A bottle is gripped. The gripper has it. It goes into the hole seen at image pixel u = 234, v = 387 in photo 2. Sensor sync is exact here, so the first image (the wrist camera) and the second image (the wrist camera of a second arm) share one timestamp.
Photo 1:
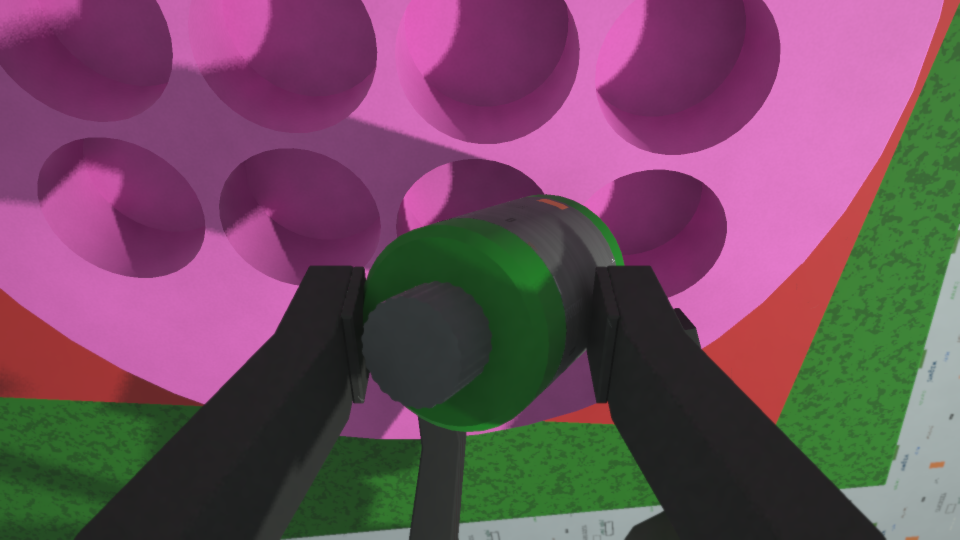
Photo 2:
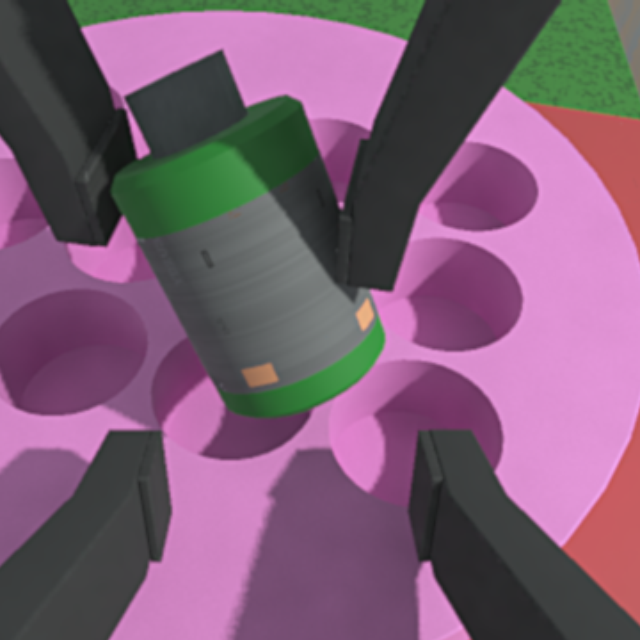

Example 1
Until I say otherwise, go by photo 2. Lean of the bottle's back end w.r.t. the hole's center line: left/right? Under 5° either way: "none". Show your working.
Leading end at [305, 370]
50 mm back along its center line: [214, 166]
If it were straight, that would be at [307, 201]
The difference has a component of 90.2 px left
At about 5.29 px/mm, that's 90.2 / 5.29 = 17.1 mm
Its back end leans asin(17.1 / 50) = 20° that way, so its leading end points right
Answer: left
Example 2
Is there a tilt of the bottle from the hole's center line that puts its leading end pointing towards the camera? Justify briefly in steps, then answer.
If it were straight, the bottle would be seen about 36° from end-on
It's seen about 64° from end-on
Its back end leans 64 - 36 = 28° away from the camera, so its leading end points towards the camera
Answer: yes
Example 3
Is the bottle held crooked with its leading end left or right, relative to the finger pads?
right
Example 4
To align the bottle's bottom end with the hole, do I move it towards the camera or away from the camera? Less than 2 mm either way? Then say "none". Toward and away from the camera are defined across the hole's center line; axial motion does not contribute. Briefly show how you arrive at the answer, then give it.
Photo 2: leading end at [305, 370], hole at [234, 387]
Photo 1: leading end at [549, 272], hole at [475, 231]
Let g be the gap along the axis, d the offset away from photo 2's camera, and s the offset to the right in photo 2
s ≈ 18.0 mm
In photo 2 it looks 1.7 mm out along the axis: 0.58 g + 0.81 d - 0.07 s = 1.7
In photo 1 it looks 10.7 mm out along the axis: 0.52 g - 0.82 d - 0.25 s = 10.7
Solving: g = 16.4 mm, d = -8.1 mm
Answer: away
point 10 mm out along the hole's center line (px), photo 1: [475, 250]
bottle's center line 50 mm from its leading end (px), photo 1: [458, 325]
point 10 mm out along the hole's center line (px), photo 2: [231, 364]
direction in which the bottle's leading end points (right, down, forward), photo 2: [0.38, 0.78, 0.50]
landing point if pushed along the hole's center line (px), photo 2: [304, 408]
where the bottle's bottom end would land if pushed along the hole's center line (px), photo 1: [544, 239]
